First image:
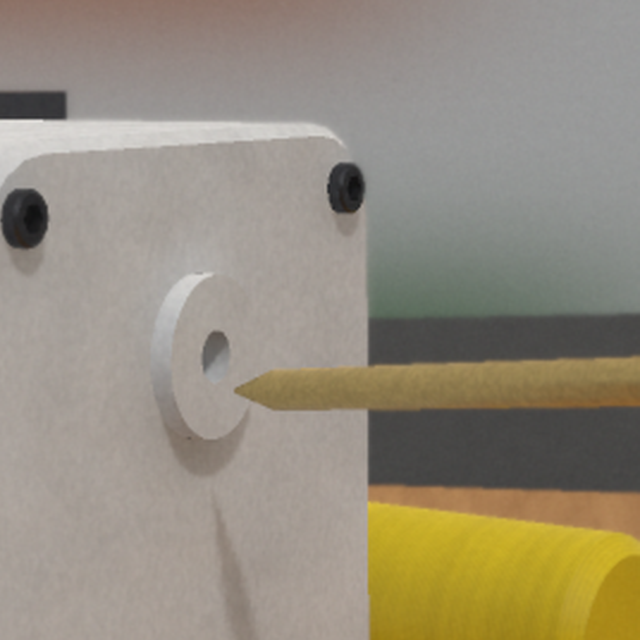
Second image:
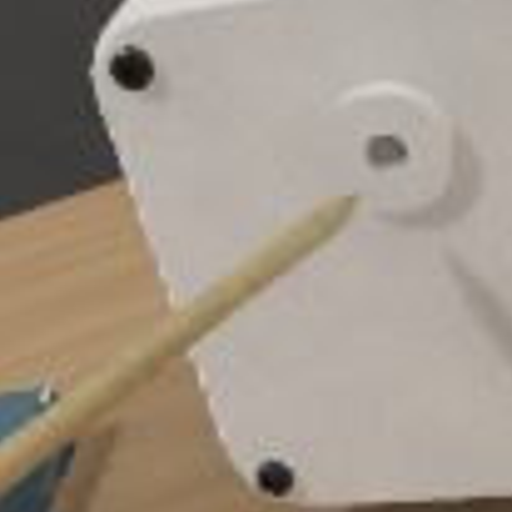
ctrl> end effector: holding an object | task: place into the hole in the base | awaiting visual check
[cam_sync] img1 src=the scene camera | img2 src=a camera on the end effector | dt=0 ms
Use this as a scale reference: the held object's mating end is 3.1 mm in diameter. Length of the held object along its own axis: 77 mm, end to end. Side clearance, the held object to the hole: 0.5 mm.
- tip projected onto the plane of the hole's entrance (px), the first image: (199, 387)
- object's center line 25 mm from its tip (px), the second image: (202, 315)
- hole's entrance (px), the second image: (386, 153)
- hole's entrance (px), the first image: (216, 356)
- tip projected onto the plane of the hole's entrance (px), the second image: (368, 177)
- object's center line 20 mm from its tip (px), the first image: (422, 386)
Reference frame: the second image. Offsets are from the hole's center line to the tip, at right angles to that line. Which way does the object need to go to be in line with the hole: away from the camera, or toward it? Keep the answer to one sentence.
It needs to go toward the camera.
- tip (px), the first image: (236, 390)
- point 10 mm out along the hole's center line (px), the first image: (331, 365)
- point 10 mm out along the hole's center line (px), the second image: (362, 208)
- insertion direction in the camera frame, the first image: [-0.76, -0.01, 0.65]
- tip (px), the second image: (360, 194)
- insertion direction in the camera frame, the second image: [0.28, -0.63, 0.72]
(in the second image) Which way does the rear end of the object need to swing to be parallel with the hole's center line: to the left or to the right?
right
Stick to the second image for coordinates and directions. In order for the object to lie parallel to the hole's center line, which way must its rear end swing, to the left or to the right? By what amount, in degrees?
19° right
